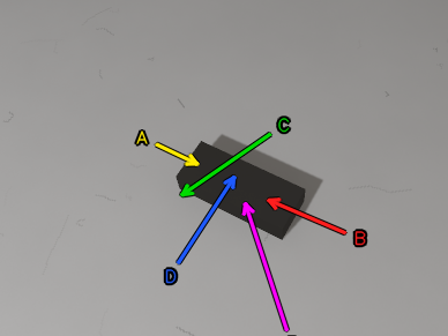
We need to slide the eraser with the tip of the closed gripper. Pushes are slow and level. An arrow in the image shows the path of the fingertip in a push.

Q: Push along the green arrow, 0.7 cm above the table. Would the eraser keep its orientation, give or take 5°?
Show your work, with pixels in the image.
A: The push goes from [269, 134] to [182, 194].
In the image, it goes mostly left.
The center of mass is at [240, 188].
The push's line passes above the center of mass.
Pushing left, above the center of mass, turns it counterclockwise.
Answer: No.
